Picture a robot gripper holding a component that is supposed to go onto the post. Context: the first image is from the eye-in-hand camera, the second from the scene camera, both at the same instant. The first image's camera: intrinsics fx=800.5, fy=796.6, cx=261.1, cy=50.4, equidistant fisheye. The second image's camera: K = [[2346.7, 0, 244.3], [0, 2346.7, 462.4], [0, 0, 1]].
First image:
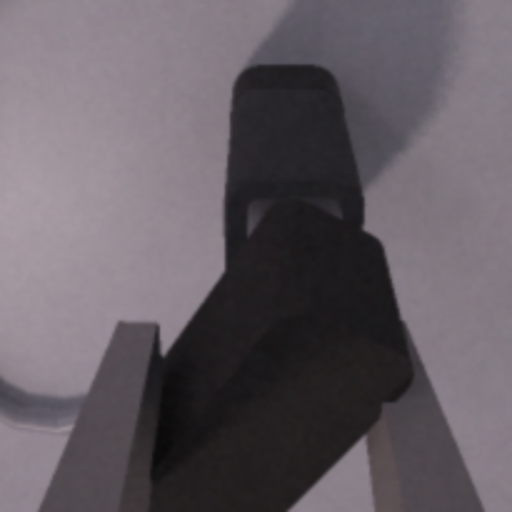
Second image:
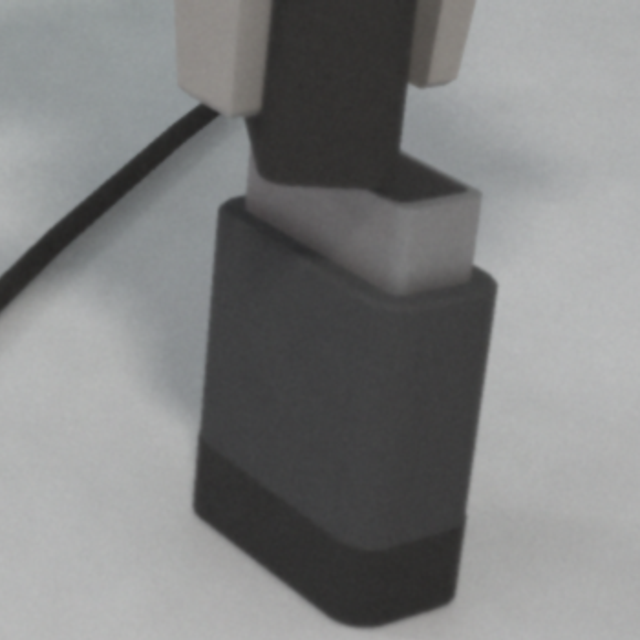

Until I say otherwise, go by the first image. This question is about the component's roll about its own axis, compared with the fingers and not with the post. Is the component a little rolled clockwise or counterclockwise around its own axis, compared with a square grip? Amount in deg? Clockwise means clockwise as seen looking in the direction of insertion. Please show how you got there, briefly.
Across its leading end, its midline runs from (208, 292) to (318, 342)
Square in the fingers, that would run from (200, 318) to (328, 318)
So it's rolled about 31° clockwise
So: 31 degrees clockwise
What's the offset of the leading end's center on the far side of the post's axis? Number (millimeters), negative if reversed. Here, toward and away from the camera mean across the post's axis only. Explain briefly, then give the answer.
The first image: leading end at (264, 318), post at (295, 339)
The second image: leading end at (313, 136), post at (364, 158)
Let g be the gap along the axis, d the offset away from the first image's camera, and s the offset to the right in the first image
s ≈ -3.8 mm
In the first image it looks -2.9 mm out along the axis: 0.64 g + 0.77 d + 0.02 s = -2.9
In the second image it looks 2.0 mm out along the axis: 0.94 g - 0.25 d + 0.23 s = 2.0
Solving: g = 1.7 mm, d = -5.1 mm
So: -5.1
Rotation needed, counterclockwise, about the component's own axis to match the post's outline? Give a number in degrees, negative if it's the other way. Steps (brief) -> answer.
Across its leading end, its midline runs from (208, 292) to (318, 342)
Matched to the post, that would run from (200, 318) to (328, 318)
So it's rolled about 31° clockwise
So: 31
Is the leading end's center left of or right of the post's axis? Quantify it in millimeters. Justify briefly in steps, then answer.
Leading end at (264, 318), post at (295, 339)
Gap along the axis ≈ 1.7 mm
Pushed straight on, it lands at (264, 310)
Its miss has a component of 30.1 px left
Scale that way ≈ 7.95 px/mm
Offset = 30.1 / 7.95 = 3.8 mm
So: 3.8 mm left
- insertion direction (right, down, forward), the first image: [0.00, -0.32, 0.95]
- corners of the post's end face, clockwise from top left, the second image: (245, 124), (326, 111), (489, 195), (405, 211)
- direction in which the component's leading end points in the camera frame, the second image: [-0.08, 0.89, 0.46]
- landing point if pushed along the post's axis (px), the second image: (312, 150)
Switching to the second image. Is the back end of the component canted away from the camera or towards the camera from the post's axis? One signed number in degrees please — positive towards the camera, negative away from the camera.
0
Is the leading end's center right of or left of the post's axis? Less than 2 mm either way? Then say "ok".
left
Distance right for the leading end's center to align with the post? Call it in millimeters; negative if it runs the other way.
6.1
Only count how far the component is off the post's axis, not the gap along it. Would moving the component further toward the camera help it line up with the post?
Yes
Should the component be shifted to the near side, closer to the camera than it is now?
Yes
